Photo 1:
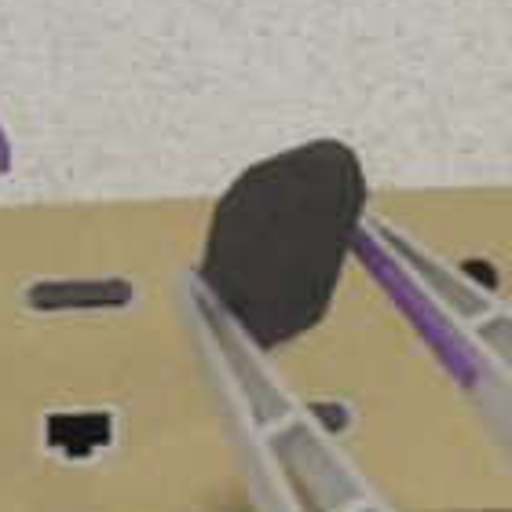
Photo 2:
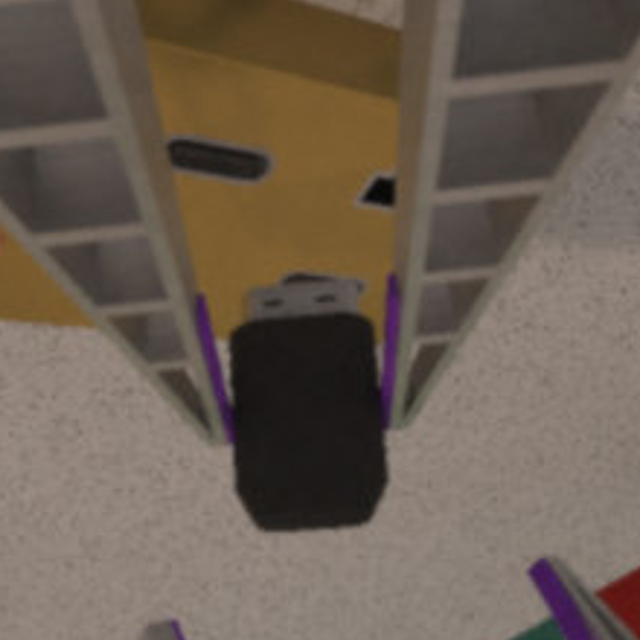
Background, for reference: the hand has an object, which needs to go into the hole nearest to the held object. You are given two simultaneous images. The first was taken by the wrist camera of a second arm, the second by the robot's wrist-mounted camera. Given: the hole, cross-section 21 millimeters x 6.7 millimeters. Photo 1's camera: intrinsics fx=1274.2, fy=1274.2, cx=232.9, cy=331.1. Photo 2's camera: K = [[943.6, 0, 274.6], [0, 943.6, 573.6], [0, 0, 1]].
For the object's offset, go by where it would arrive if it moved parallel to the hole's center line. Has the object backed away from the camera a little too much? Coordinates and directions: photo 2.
Yes

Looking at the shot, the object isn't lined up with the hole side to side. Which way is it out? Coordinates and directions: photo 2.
Right

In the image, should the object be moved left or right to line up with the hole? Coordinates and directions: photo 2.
Left

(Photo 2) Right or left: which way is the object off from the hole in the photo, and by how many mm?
Right, 8 mm

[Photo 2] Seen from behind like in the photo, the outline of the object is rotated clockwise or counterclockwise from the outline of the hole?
counterclockwise

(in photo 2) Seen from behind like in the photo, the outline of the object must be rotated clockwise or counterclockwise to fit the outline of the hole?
clockwise

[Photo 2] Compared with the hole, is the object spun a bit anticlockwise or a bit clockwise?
anticlockwise

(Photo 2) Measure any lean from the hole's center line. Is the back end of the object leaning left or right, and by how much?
Left, 10°

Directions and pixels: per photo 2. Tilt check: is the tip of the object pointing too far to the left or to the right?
right
